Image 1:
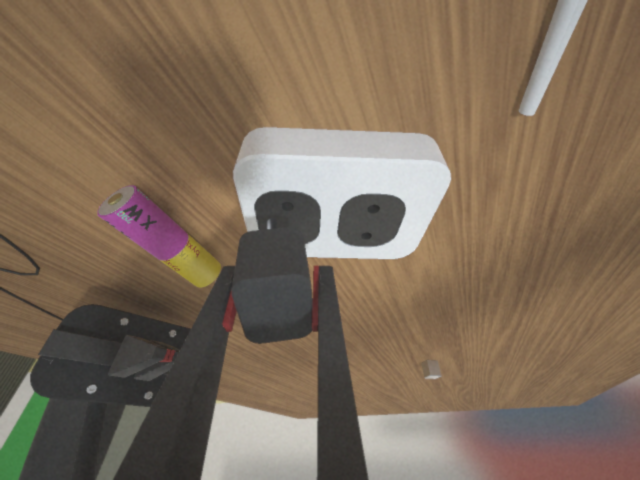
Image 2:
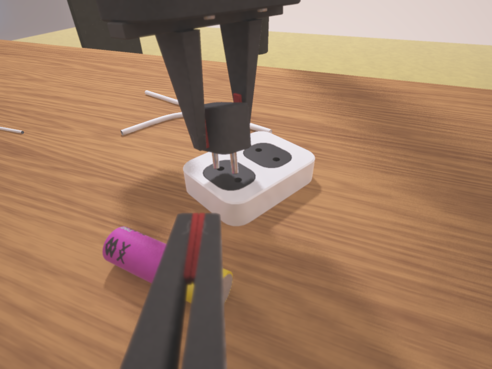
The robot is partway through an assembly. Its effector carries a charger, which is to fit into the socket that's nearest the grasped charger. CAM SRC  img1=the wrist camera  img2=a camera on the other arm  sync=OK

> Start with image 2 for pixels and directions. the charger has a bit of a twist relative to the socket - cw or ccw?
ccw
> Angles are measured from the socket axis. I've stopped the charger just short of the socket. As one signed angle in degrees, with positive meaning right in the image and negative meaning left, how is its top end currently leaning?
-2.6°
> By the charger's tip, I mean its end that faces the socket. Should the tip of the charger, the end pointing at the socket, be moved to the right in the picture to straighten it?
No
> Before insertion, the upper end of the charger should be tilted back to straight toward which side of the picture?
Right
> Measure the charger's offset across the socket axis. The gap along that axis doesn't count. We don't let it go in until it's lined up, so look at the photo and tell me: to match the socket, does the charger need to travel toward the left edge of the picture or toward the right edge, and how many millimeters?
Toward the right edge, 2 mm
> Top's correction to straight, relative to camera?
16.2° toward the camera.
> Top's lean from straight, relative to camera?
16.2° away from the camera.
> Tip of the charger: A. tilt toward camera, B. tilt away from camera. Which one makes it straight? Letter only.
B
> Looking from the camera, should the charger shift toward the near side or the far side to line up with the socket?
Far side
